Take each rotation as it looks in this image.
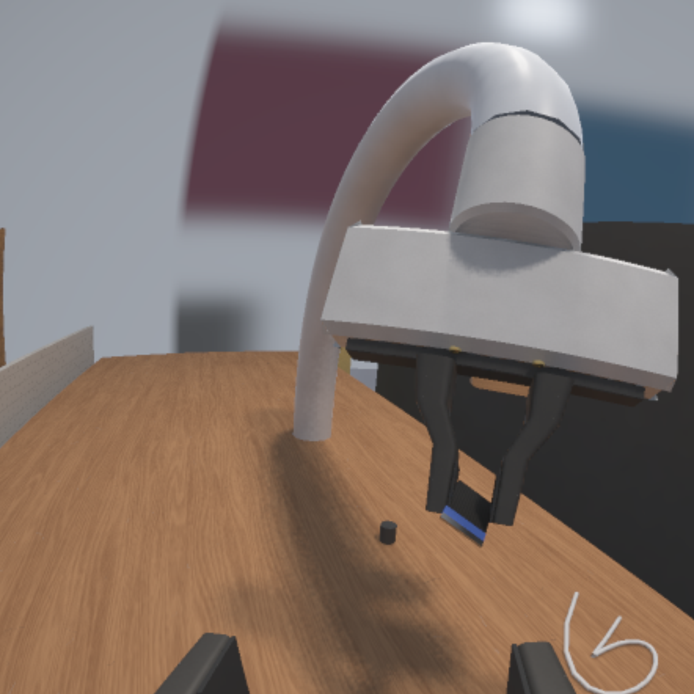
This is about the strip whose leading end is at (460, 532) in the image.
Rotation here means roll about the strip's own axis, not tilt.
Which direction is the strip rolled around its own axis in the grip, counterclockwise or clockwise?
Clockwise
